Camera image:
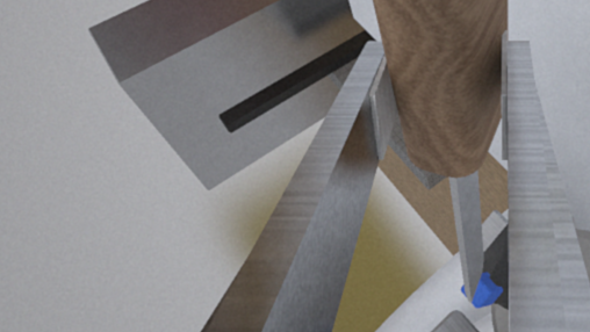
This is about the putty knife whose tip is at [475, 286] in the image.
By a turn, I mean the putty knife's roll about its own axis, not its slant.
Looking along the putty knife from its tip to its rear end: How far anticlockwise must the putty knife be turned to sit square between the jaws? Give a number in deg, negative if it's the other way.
-17.4
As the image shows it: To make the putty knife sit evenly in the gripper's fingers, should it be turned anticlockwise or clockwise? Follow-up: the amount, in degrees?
17.4 degrees anticlockwise
